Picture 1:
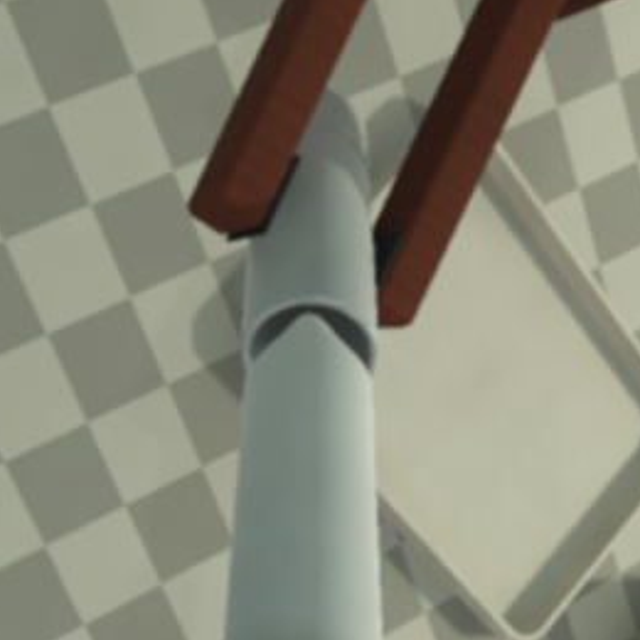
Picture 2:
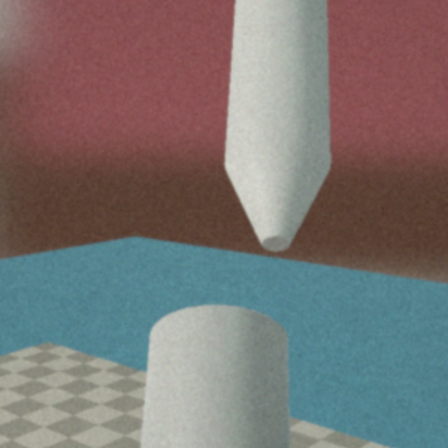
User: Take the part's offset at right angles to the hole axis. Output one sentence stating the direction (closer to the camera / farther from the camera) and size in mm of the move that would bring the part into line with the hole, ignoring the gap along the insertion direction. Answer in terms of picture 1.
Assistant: Move it 13.5 mm farther from the camera.

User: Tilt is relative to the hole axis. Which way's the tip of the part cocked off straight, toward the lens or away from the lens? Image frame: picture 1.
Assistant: Away

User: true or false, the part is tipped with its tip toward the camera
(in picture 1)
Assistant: false
